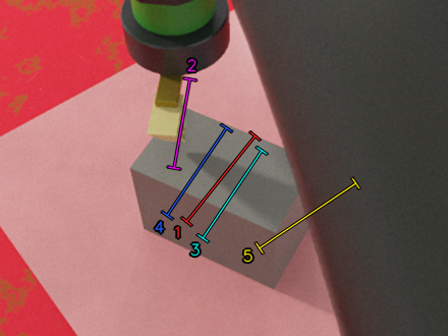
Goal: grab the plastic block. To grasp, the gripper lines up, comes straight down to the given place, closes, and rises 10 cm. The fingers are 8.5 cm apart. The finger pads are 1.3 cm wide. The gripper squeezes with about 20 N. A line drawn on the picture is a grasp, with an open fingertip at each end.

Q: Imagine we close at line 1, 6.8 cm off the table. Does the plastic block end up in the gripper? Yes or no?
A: Yes
